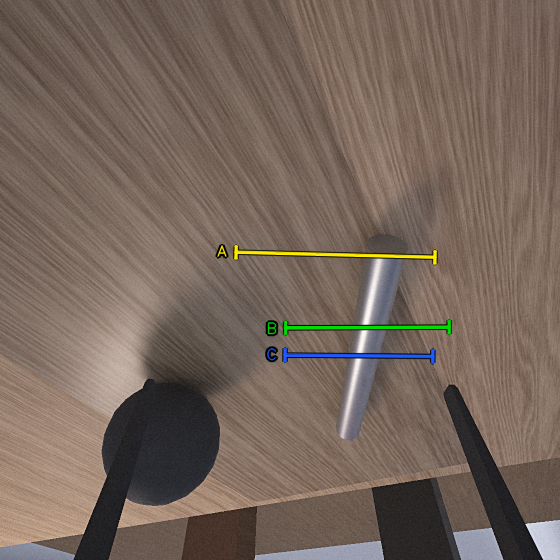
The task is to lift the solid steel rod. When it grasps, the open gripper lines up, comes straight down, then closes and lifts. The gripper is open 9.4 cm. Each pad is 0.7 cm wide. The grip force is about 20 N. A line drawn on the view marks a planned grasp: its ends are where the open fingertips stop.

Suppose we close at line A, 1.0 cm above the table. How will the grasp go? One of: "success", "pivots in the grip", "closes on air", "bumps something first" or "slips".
pivots in the grip
